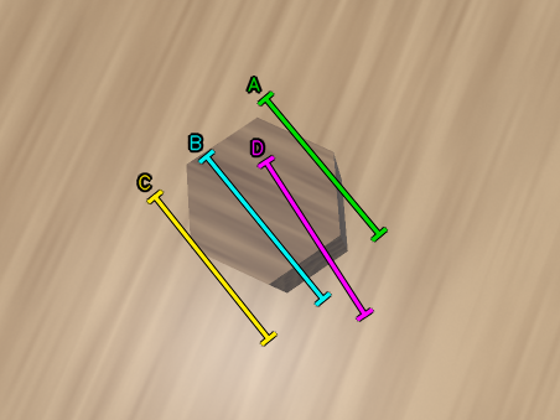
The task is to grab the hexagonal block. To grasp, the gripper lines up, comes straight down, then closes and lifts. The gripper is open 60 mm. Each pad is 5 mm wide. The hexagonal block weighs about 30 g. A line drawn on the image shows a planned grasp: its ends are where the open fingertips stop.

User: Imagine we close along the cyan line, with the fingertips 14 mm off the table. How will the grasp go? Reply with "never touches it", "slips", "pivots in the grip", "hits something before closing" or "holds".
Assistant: holds
